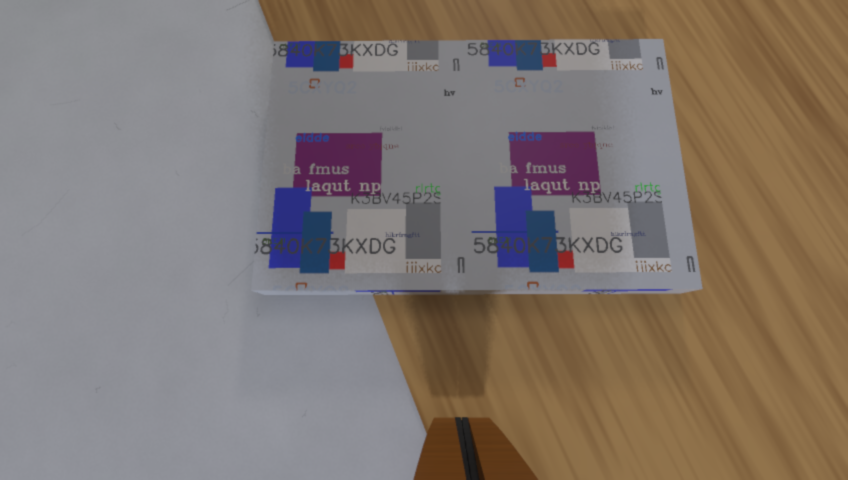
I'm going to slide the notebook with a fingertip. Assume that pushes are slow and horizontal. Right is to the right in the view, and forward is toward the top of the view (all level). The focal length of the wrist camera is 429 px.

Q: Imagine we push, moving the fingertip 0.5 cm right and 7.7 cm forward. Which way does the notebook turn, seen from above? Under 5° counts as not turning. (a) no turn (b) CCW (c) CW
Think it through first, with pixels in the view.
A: The push goes from (461, 423) to (471, 177).
In the view, it goes mostly up.
The center of mass is at (470, 163).
The push's line passes through the center of mass.
Pushing up, through the center of mass, slides it with almost no turn.
Answer: a
